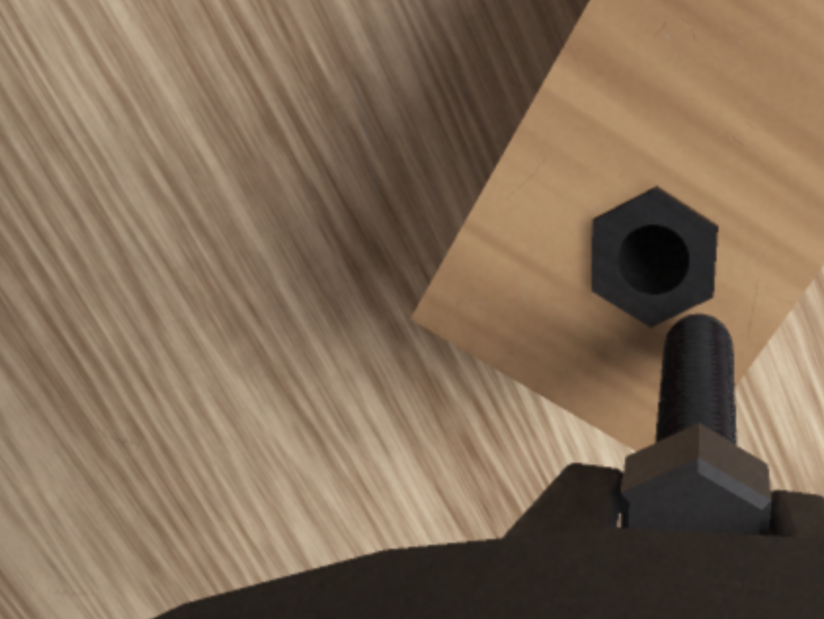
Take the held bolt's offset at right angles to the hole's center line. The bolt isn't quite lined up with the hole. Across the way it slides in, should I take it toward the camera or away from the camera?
toward
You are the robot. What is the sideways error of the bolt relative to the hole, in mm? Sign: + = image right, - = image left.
+6.0 mm
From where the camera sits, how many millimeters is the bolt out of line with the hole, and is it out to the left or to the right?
6.0 mm, to the right
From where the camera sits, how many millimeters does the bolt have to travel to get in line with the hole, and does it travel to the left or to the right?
6.0 mm, to the left
